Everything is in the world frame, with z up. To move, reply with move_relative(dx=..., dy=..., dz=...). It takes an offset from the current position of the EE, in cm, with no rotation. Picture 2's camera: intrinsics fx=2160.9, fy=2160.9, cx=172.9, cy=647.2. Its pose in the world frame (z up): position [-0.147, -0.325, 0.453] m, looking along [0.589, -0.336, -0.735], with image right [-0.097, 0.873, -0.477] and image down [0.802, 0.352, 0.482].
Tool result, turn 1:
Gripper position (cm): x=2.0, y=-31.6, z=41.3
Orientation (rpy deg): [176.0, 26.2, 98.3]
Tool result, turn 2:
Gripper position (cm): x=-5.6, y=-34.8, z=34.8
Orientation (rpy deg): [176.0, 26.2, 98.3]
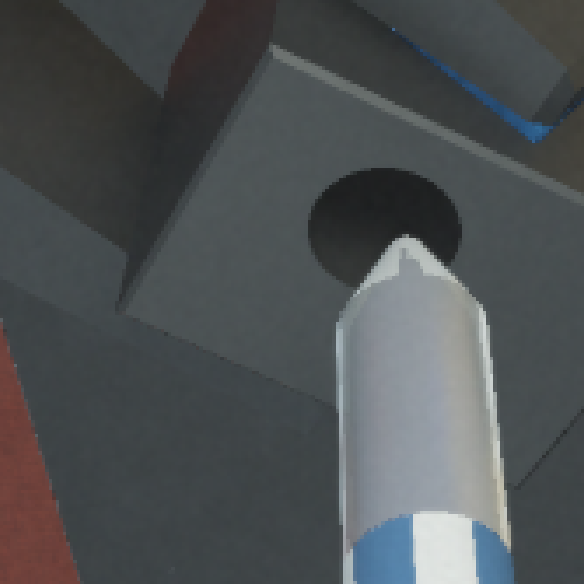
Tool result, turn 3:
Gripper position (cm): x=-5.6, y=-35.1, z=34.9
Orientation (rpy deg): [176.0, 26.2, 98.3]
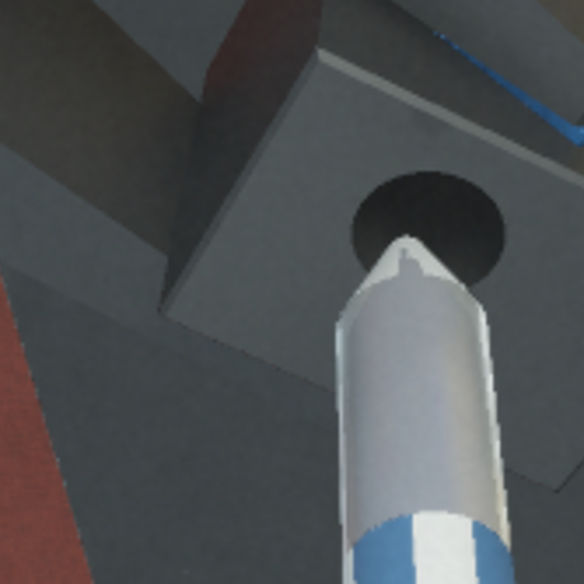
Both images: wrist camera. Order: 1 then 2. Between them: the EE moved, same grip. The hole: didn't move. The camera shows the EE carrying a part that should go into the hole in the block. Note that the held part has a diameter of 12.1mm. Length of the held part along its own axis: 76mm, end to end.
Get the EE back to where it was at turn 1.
move_relative(dx=7.6, dy=3.5, dz=6.4)
